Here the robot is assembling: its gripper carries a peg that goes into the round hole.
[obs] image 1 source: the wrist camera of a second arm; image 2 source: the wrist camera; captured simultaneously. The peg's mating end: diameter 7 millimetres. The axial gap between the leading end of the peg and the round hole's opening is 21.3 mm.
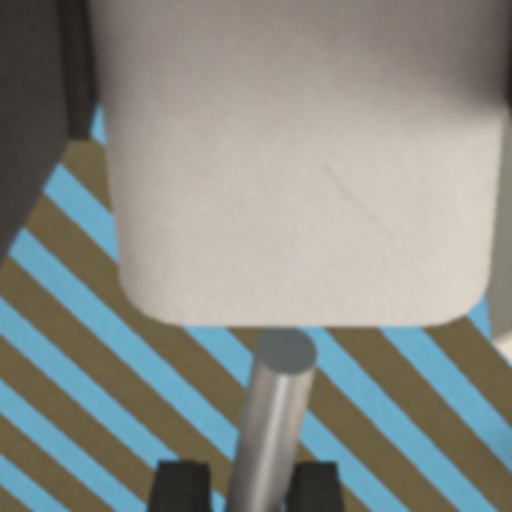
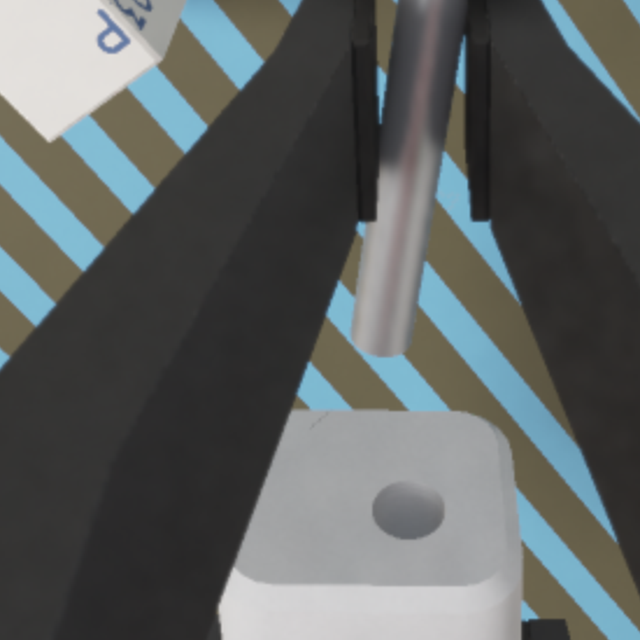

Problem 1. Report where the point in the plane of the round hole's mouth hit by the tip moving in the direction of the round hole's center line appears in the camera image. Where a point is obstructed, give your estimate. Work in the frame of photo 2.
[386, 480]
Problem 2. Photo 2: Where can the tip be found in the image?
[380, 335]
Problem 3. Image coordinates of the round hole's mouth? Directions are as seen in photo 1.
[255, 240]
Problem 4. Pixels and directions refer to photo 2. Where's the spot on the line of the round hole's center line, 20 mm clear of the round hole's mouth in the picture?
[405, 371]
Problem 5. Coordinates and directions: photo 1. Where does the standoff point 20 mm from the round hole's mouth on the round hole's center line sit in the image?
[260, 374]
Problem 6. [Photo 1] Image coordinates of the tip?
[286, 349]
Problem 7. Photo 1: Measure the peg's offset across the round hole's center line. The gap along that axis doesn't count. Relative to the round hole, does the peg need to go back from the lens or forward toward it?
Forward toward the lens, 4 mm.
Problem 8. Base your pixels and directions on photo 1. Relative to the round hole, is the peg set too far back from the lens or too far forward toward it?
Too far back from the lens, 4 mm.
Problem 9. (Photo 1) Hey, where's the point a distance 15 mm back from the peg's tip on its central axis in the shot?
[268, 436]
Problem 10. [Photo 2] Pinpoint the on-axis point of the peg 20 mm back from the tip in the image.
[404, 185]
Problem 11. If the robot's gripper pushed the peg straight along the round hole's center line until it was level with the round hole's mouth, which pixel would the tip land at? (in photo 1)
[283, 209]
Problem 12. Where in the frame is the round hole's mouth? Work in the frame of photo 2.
[408, 509]
